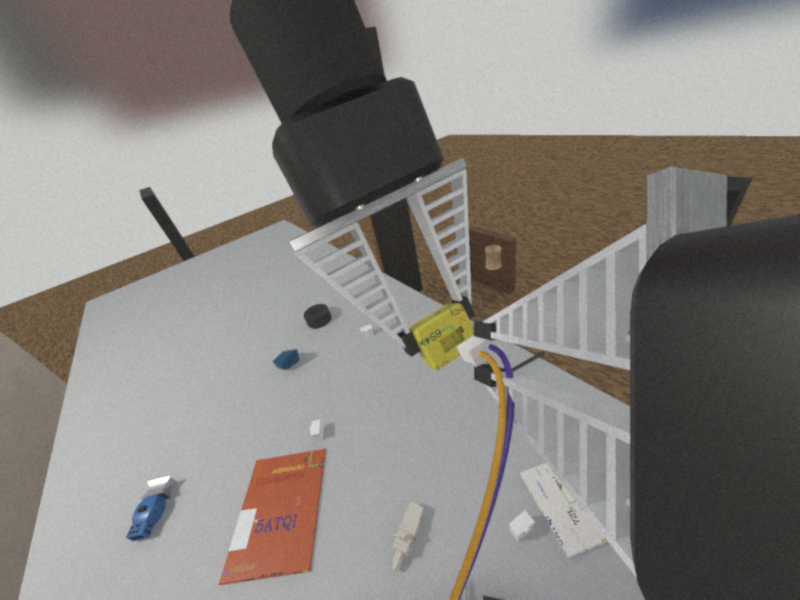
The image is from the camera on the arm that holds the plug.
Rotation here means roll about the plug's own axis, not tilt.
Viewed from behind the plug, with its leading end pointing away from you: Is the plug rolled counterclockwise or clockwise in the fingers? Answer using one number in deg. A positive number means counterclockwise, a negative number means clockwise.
29
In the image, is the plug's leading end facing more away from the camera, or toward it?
away
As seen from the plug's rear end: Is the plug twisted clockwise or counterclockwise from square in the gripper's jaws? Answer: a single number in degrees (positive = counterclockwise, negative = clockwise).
29
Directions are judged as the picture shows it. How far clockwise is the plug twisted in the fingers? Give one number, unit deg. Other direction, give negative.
-29
